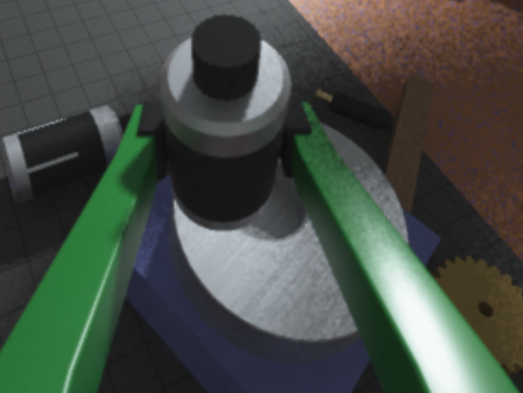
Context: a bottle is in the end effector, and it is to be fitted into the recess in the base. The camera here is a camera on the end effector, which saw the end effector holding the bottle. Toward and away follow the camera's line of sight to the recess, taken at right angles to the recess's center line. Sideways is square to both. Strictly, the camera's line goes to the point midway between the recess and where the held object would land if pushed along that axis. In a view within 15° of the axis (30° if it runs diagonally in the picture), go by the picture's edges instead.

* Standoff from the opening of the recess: 40.1 mm
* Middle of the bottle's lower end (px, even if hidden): (222, 183)

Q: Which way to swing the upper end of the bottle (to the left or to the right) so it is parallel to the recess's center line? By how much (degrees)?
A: 6° right

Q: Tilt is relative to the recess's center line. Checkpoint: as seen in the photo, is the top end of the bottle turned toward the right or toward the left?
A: left

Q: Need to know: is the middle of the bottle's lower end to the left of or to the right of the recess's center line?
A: Left
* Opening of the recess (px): (264, 194)

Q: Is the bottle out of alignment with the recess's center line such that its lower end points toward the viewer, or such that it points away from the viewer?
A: Away

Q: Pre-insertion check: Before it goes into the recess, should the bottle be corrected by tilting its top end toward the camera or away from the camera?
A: Its top end should be tilted 6° away from the camera.
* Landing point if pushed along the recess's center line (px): (206, 242)
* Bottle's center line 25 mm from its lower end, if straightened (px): (235, 136)
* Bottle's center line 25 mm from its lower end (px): (223, 140)
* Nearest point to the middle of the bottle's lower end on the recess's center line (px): (288, 134)

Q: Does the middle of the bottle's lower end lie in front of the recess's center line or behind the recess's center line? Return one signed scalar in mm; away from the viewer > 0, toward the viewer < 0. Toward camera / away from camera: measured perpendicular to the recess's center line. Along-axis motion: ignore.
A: -26.4

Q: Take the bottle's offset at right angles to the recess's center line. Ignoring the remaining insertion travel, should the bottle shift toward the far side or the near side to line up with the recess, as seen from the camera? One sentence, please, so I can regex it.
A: It should shift toward the far side.
